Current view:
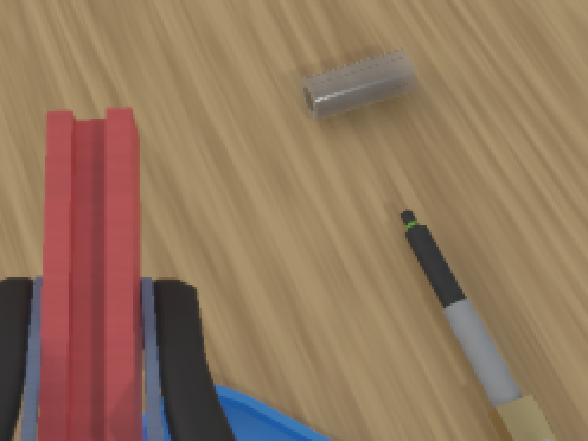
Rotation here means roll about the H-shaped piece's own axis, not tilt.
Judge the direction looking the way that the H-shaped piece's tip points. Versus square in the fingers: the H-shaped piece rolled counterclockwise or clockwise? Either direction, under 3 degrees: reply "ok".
counterclockwise
